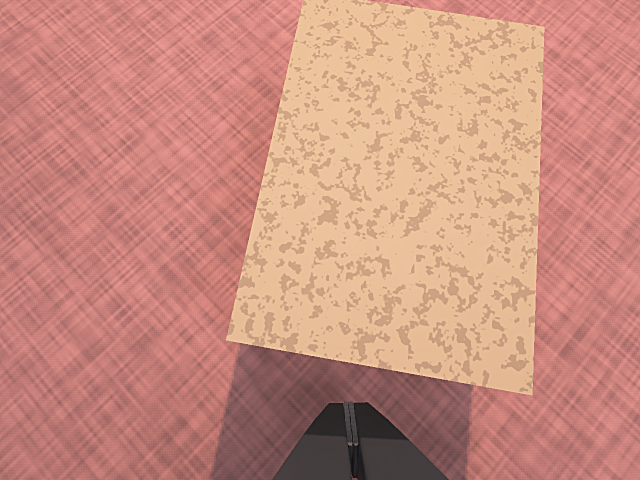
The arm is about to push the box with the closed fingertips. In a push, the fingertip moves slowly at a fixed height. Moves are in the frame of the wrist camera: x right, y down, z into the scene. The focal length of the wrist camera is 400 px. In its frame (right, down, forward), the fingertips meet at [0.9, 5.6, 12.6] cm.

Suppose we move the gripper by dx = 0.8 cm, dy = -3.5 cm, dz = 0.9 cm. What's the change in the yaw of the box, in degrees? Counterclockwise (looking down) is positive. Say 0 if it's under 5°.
0

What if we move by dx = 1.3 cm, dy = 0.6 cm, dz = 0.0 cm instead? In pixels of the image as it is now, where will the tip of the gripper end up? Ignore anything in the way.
[389, 437]
